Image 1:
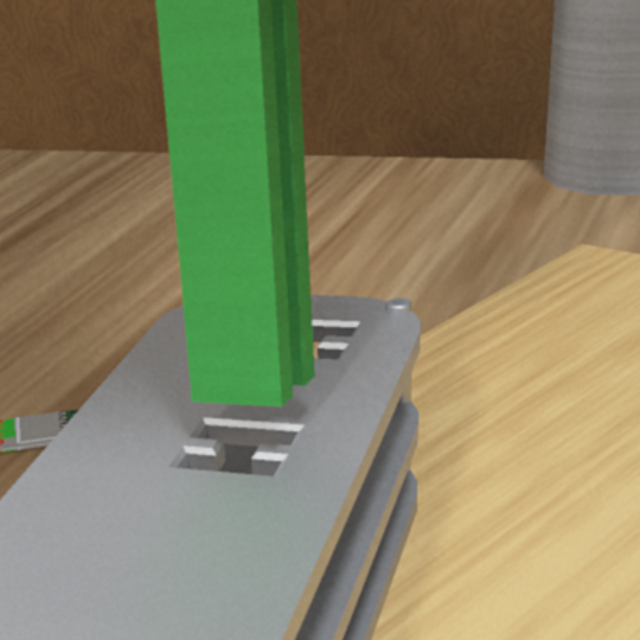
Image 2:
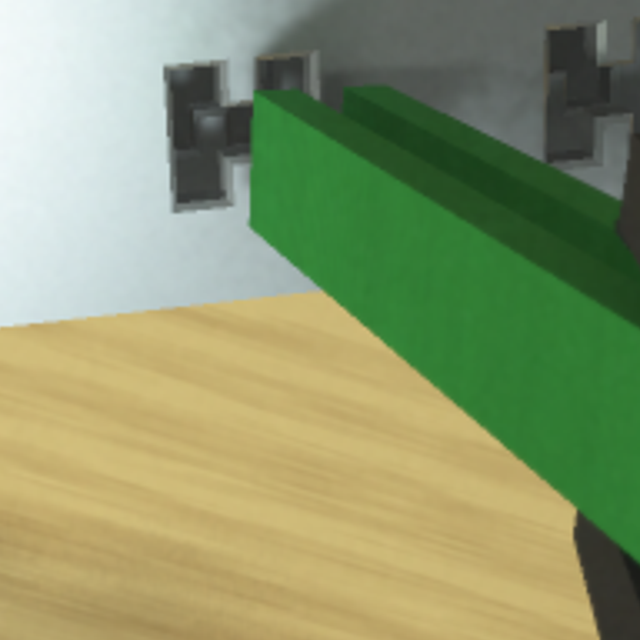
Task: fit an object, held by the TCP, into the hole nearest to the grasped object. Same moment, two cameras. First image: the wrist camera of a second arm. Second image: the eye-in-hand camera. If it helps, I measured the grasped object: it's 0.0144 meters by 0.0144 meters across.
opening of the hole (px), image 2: (244, 132)
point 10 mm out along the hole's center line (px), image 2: (265, 161)
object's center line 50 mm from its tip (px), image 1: (230, 39)
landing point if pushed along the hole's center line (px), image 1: (256, 427)
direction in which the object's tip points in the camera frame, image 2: [-0.21, -0.24, 0.95]
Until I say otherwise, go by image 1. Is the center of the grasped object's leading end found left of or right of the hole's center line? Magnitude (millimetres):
right, 3.1 mm
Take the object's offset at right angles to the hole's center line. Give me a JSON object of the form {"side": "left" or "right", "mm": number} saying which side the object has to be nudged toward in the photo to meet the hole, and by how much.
{"side": "left", "mm": 3.1}
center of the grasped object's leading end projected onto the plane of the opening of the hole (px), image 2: (301, 137)
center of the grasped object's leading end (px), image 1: (254, 389)
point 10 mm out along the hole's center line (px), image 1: (233, 385)
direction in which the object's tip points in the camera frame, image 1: [0.11, 0.91, 0.40]
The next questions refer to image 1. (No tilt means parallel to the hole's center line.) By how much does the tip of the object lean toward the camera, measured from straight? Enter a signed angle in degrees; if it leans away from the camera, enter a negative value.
8°
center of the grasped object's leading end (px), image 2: (317, 156)
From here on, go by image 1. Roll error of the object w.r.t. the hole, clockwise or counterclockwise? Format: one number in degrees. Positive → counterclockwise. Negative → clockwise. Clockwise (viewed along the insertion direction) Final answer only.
-5
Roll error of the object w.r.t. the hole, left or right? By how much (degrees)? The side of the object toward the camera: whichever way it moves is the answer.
left, 5°
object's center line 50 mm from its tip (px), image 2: (567, 319)
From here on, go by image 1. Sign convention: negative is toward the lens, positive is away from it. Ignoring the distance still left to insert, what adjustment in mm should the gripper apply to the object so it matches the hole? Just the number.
-5.5
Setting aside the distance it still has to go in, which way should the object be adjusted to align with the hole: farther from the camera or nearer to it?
Nearer
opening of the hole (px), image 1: (237, 445)
